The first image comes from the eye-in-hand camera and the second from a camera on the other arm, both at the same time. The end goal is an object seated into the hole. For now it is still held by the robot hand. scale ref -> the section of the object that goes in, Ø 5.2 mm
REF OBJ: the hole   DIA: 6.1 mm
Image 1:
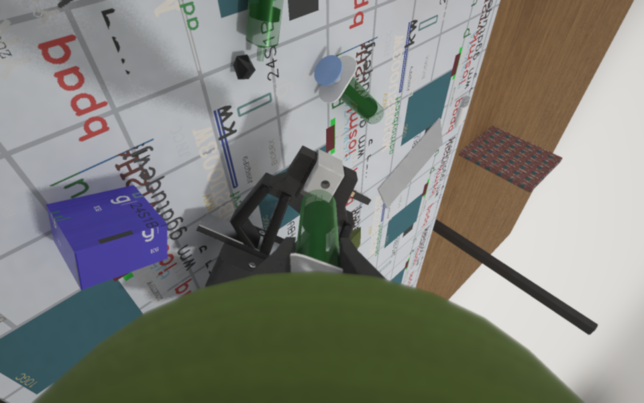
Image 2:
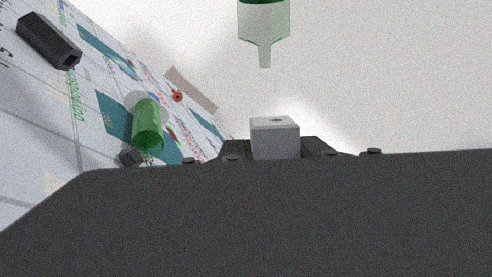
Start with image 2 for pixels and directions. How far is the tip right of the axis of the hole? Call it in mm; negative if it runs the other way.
-4
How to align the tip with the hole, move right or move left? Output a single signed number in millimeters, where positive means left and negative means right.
-4
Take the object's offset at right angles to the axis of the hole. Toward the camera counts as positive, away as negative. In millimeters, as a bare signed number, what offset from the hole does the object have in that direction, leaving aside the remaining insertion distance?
1
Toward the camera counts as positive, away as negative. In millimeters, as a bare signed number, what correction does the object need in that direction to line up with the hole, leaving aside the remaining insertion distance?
-1
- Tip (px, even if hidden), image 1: (318, 197)
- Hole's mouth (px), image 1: (325, 184)
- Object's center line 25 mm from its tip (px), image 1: (318, 216)
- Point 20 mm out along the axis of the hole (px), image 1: (325, 197)
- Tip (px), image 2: (264, 68)
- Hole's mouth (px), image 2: (275, 120)
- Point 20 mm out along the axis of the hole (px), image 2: (274, 70)
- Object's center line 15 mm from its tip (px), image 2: (263, 27)
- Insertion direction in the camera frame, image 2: [0.04, 0.97, 0.26]
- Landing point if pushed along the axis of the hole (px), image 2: (266, 121)
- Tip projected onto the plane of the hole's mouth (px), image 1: (319, 183)
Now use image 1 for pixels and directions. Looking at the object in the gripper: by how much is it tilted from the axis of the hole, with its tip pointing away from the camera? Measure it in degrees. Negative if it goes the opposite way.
0
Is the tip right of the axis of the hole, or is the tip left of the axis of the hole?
Left
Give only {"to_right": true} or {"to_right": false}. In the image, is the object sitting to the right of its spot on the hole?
{"to_right": false}
